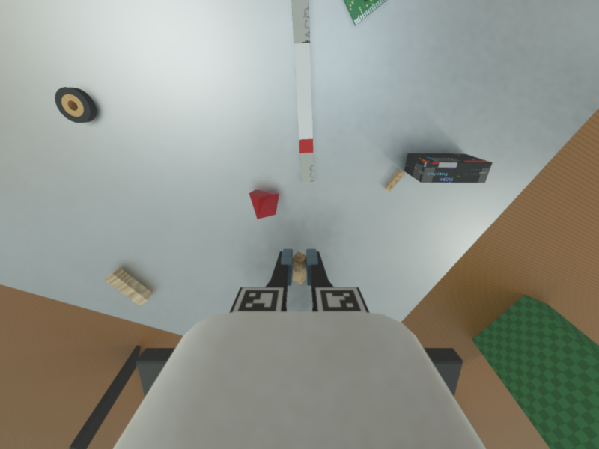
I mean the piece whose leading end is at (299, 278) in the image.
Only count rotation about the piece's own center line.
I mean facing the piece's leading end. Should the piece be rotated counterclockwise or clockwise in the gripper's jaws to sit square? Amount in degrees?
31° clockwise
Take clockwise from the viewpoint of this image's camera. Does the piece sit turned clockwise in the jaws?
Yes
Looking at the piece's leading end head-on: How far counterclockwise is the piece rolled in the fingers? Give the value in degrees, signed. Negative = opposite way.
31
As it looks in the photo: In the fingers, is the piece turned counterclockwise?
No
